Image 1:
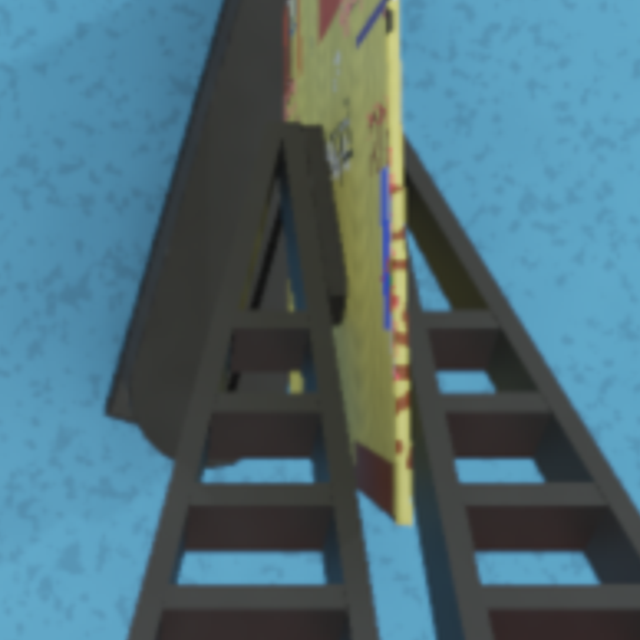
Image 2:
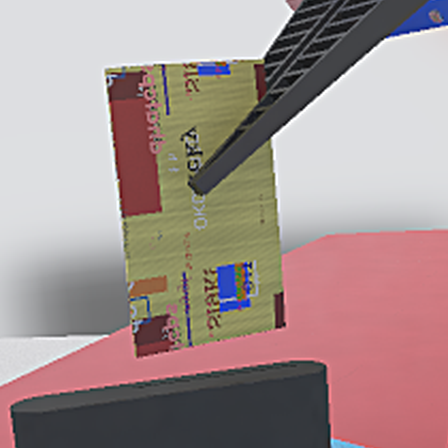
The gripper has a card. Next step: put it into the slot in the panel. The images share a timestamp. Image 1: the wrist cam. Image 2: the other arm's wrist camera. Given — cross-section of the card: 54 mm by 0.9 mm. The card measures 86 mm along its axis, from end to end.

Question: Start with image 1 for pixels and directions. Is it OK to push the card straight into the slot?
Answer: Not yet. Tilt the card's back end 3° to the right, pivoting on its tip. Roll it 16° clockwise, as seen from its back end. Then slide it straight in.

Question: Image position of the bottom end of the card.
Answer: [290, 216]

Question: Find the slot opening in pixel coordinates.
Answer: [278, 222]

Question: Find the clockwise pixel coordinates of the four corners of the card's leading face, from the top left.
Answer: [283, 20], [290, 20], [297, 419], [290, 419]

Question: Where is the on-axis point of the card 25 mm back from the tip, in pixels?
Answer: [309, 199]

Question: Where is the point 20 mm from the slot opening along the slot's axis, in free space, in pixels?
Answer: [299, 211]

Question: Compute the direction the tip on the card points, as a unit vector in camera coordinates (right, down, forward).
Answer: [0.05, 0.12, 0.99]

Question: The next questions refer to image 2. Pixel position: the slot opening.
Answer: [217, 375]

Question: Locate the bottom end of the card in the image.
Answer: [213, 341]

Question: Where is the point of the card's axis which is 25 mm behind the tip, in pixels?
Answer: [207, 262]

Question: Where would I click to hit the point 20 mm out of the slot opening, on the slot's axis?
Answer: [211, 313]

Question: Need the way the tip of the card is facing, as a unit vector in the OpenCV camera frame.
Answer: [0.11, 0.95, 0.29]

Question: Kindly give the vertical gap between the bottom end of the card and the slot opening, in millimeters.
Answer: 11

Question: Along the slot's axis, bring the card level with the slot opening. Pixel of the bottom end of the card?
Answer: [216, 375]

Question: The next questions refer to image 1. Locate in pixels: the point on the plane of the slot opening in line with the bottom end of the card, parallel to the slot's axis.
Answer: [279, 221]

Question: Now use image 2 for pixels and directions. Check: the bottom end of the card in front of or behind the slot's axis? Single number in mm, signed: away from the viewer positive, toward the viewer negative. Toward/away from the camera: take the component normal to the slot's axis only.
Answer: 0

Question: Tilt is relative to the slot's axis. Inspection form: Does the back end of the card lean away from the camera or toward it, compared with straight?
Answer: The back end leans 3° toward the camera.

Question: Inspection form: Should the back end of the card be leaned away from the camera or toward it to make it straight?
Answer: The back end should be leaned 3° away from the camera.
